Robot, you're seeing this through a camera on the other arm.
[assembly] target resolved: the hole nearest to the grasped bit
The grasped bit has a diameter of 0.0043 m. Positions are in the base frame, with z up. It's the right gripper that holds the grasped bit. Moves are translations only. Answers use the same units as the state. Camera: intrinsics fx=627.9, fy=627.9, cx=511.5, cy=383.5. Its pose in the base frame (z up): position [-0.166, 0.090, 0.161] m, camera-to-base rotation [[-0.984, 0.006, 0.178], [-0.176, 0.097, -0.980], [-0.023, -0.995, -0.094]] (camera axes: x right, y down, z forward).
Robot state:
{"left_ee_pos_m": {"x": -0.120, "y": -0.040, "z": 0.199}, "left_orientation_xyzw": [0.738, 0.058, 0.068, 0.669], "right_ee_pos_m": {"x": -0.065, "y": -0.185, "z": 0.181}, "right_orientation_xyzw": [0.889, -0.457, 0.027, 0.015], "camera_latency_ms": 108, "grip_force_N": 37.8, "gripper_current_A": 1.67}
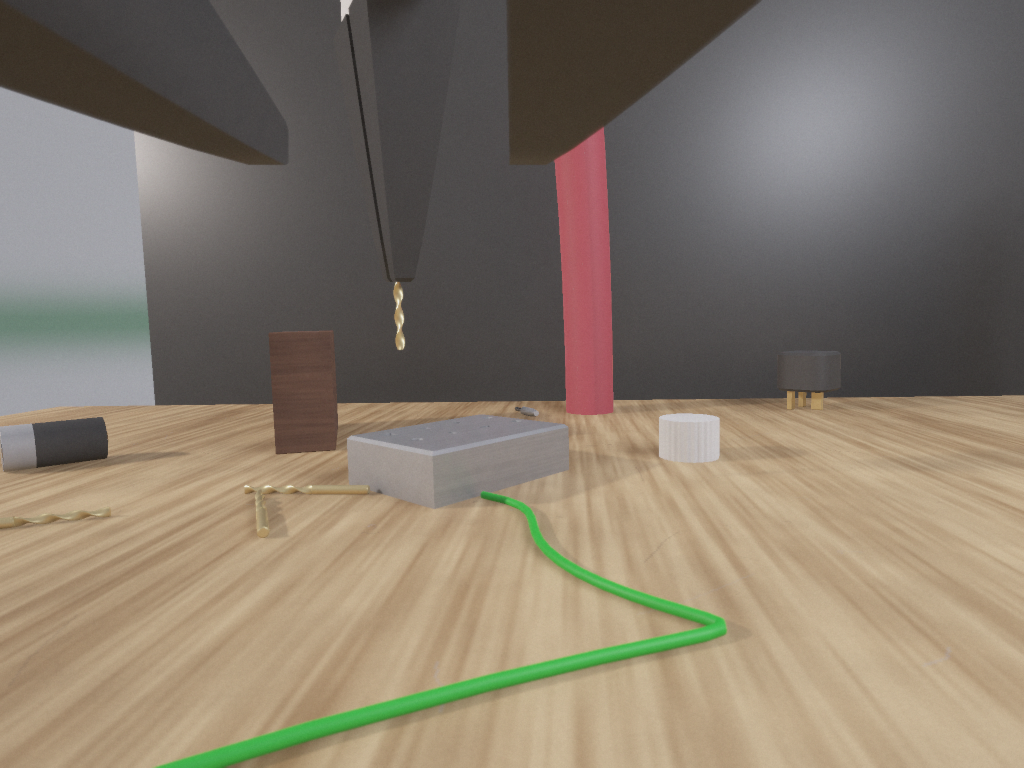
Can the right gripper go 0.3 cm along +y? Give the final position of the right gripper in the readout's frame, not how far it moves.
{"x": -0.065, "y": -0.182, "z": 0.181}
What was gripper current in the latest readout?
1.67 A
